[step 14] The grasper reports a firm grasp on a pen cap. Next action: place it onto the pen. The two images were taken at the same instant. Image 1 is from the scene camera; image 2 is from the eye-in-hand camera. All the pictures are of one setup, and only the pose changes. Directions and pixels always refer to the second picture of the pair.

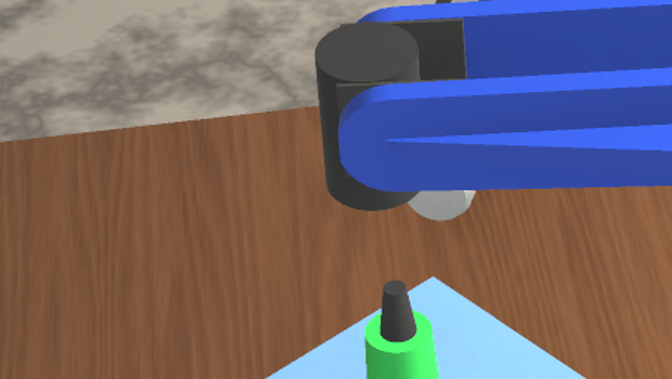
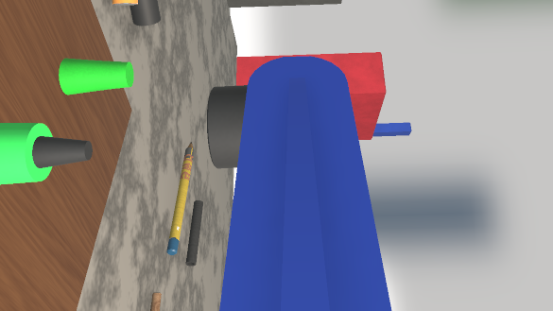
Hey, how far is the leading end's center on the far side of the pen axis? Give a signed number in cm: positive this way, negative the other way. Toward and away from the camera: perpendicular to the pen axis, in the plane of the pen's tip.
-0.20
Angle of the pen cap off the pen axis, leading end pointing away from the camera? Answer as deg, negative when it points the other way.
2
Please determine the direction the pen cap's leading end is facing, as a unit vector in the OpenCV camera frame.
[-1.00, 0.05, 0.04]
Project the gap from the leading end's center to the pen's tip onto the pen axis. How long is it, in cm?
2.83 cm

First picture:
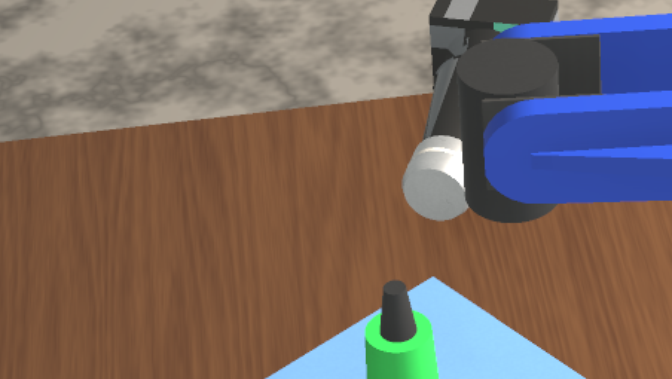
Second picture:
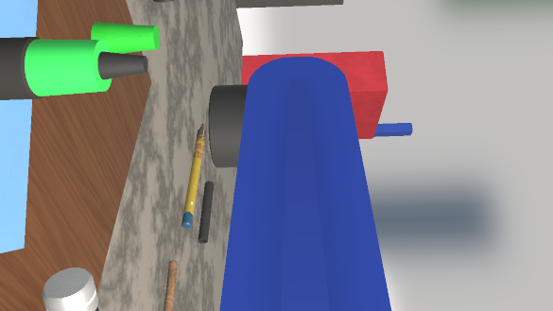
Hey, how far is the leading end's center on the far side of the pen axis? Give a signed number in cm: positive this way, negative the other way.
-1.75
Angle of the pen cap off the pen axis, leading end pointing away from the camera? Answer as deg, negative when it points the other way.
0
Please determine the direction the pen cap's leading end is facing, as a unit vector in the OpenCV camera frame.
[-1.00, 0.03, 0.00]
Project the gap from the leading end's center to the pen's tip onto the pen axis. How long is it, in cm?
1.96 cm

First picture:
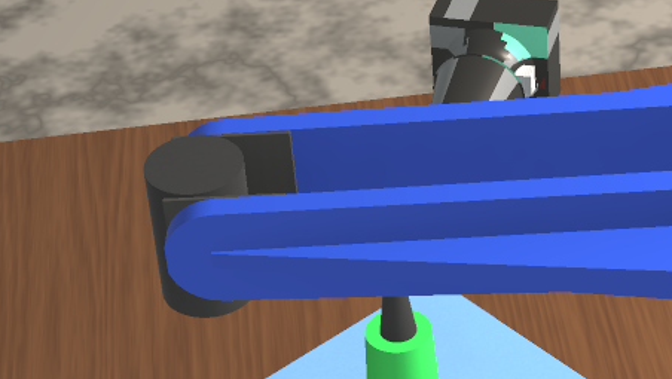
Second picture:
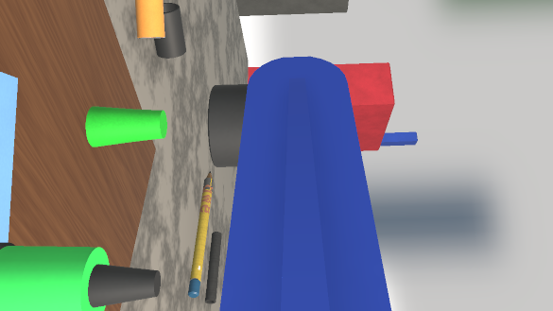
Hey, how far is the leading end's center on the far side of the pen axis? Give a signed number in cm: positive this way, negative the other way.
1.66
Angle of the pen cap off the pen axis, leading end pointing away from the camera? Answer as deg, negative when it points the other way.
1
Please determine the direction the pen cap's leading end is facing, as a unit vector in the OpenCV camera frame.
[-1.00, 0.03, 0.02]
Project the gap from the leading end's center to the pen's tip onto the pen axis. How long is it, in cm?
0.73 cm
